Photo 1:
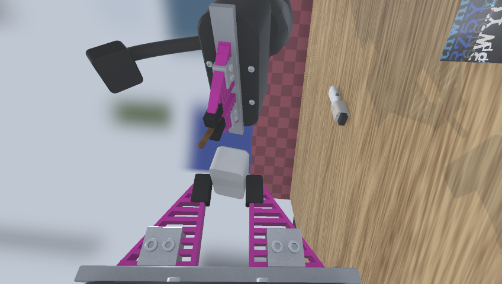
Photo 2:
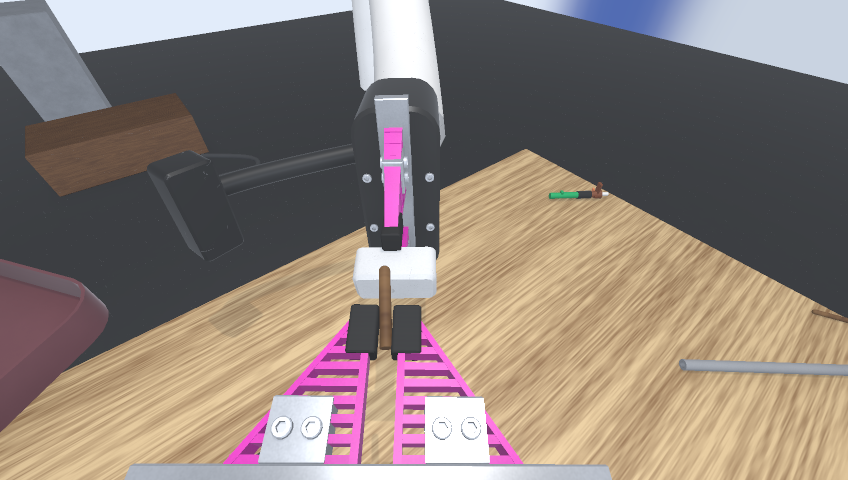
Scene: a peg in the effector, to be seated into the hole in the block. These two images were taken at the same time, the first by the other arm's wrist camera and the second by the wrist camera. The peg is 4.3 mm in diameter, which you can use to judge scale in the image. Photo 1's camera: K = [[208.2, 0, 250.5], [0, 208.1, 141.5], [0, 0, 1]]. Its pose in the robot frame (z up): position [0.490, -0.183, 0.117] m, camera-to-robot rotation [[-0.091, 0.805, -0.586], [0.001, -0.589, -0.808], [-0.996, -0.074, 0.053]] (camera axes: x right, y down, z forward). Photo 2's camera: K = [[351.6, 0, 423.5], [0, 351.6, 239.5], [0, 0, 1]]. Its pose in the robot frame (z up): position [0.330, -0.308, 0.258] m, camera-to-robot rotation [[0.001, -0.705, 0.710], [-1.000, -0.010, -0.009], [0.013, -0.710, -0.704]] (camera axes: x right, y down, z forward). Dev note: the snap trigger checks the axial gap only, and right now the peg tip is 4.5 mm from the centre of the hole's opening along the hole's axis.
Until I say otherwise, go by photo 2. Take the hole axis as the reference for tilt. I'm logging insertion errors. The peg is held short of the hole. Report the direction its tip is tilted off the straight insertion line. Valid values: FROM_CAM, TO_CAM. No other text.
TO_CAM
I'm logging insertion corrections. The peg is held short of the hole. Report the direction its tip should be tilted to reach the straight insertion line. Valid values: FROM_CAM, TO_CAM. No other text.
FROM_CAM
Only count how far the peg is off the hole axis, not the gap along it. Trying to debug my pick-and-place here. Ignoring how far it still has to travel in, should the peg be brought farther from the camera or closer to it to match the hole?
Farther
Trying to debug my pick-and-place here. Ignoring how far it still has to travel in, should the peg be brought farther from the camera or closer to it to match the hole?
Farther
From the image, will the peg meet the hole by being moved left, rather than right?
No
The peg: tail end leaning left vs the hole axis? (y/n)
no
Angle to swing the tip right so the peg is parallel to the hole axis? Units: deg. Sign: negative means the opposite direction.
+5.3
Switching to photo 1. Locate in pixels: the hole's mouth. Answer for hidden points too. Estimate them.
(236, 160)
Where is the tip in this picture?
(199, 147)
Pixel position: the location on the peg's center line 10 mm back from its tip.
(206, 137)
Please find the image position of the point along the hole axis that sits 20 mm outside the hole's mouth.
(243, 135)
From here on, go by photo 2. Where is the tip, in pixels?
(384, 266)
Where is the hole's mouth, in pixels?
(389, 290)
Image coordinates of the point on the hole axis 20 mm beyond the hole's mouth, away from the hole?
(386, 333)
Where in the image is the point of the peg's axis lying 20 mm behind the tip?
(385, 317)
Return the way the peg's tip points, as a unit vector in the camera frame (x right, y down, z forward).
[-0.08, -0.84, 0.53]
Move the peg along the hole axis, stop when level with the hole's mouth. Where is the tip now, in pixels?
(385, 256)
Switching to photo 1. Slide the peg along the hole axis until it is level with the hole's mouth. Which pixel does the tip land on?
(196, 153)
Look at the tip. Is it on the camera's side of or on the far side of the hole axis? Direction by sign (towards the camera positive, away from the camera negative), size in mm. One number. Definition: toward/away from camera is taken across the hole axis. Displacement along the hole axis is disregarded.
-7.9
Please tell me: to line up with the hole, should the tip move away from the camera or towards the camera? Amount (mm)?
7.9 mm towards
